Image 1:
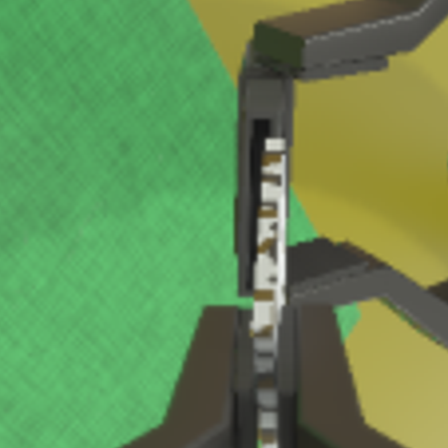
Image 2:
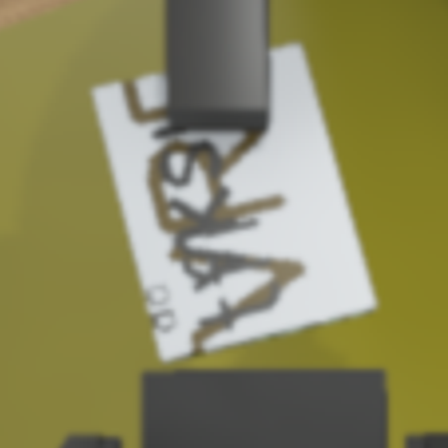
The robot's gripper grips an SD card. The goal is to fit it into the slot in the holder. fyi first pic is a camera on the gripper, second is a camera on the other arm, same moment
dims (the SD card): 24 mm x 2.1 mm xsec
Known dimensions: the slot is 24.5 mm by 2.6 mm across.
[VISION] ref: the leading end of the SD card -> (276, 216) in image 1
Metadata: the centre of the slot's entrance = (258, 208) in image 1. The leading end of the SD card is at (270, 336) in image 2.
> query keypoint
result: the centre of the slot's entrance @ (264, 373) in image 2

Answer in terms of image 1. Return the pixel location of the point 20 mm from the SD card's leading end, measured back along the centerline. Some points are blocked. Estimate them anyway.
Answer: (271, 328)
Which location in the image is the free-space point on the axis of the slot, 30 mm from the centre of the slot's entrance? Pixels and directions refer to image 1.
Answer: (243, 324)
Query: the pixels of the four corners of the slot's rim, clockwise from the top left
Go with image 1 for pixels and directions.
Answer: (251, 118), (272, 119), (264, 291), (245, 290)
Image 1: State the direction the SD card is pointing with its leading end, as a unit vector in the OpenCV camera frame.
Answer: [0.02, -0.68, 0.74]
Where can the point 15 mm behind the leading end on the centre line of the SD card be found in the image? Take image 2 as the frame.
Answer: (235, 209)
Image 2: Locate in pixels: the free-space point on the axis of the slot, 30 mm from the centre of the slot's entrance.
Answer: (264, 119)
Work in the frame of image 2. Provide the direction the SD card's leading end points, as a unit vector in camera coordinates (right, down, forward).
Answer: [0.26, 0.96, -0.12]
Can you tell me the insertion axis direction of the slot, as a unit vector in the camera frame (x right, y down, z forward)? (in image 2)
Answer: [0.00, 0.99, -0.13]
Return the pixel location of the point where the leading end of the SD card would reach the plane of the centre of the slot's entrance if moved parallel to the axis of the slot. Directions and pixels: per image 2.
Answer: (270, 368)
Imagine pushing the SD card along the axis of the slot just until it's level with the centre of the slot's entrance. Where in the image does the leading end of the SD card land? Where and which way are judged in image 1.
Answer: (277, 205)
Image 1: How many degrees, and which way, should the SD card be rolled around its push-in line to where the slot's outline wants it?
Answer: 3° clockwise.
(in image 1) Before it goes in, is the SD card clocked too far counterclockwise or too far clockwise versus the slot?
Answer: counterclockwise
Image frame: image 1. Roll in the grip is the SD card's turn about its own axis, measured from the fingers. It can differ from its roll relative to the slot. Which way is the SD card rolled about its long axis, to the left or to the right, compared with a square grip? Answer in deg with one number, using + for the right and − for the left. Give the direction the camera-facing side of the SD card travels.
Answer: 0
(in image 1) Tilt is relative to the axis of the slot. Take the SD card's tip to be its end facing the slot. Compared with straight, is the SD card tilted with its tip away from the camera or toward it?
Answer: It's tilted with its tip toward the camera.
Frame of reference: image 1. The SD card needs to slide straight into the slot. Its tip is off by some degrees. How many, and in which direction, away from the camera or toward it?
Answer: 15 degrees, toward the camera.
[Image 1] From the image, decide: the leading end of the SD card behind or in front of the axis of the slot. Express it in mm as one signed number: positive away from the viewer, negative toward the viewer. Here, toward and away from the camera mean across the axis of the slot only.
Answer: -1
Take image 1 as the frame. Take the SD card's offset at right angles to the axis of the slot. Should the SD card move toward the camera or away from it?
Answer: away
